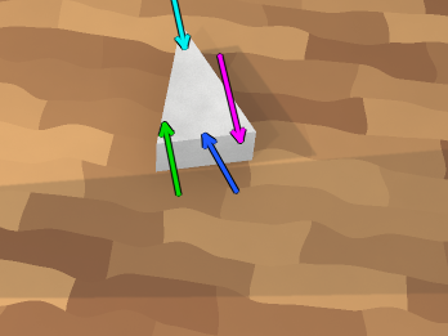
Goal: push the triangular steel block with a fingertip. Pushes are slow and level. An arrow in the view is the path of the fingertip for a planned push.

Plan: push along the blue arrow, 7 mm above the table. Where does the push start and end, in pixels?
From (236, 191) to (204, 135)

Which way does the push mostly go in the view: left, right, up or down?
up

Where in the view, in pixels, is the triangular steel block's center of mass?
(196, 112)

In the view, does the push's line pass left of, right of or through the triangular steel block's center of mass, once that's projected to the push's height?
Through it

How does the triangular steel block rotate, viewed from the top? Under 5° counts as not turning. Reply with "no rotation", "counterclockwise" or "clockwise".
no rotation
